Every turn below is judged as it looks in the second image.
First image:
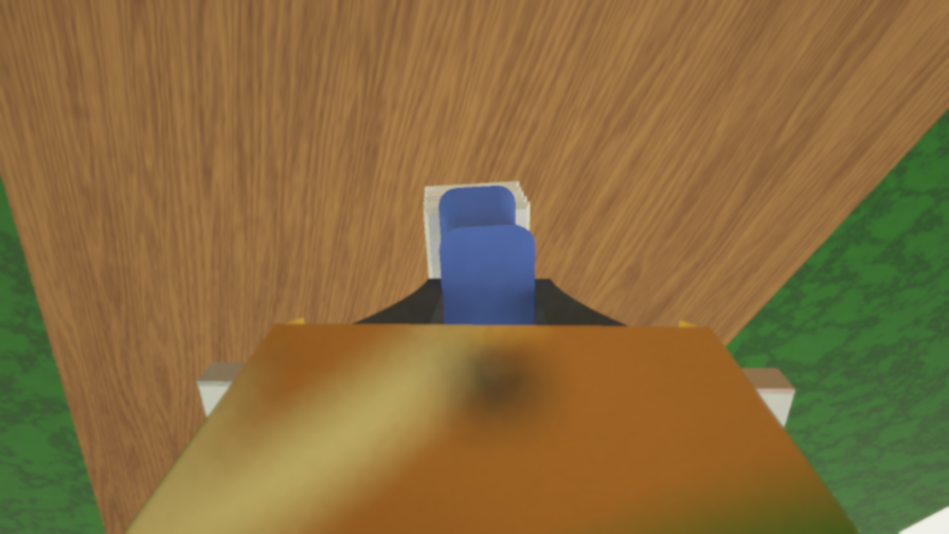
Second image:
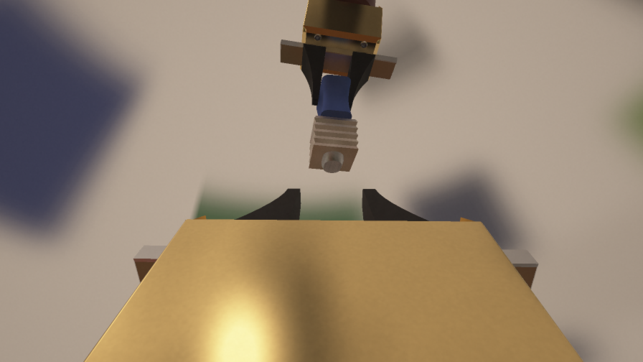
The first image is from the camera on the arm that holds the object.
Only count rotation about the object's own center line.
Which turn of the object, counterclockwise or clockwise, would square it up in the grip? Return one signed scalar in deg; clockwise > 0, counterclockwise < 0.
-2
